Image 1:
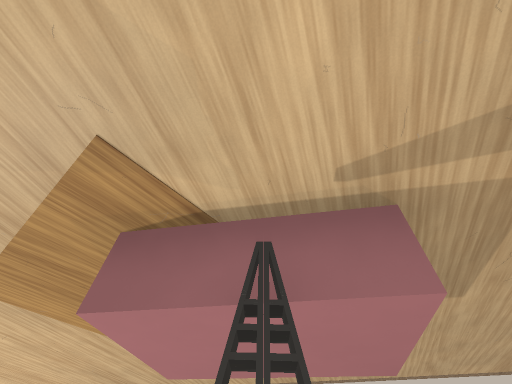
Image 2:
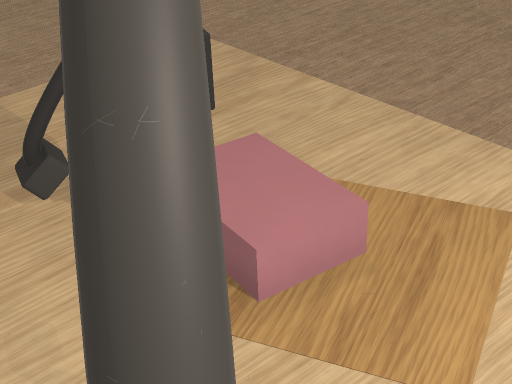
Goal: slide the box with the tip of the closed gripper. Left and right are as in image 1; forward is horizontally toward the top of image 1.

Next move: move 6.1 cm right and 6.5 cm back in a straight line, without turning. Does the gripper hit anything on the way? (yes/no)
yes
